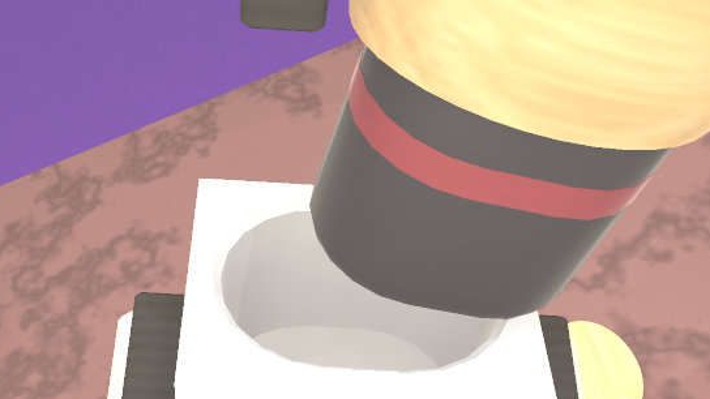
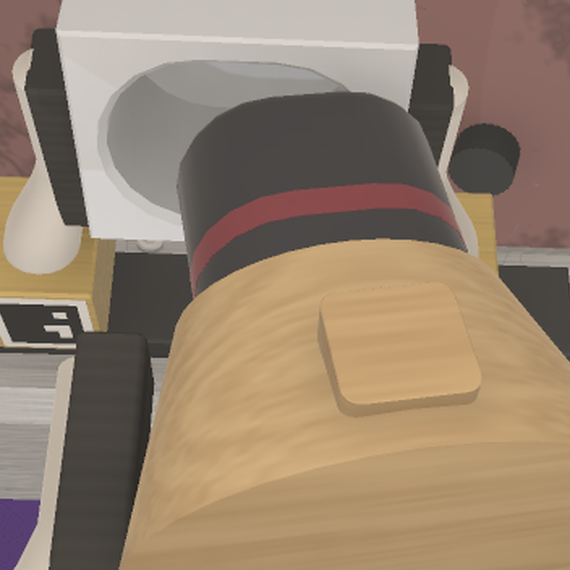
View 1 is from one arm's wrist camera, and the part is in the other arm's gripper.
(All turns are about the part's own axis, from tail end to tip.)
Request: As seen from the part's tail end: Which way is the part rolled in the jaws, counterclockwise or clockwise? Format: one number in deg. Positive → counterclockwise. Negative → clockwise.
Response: 0.0

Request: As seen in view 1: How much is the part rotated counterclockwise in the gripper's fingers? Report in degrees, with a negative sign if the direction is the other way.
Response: 0.0

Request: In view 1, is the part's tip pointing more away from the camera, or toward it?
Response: away
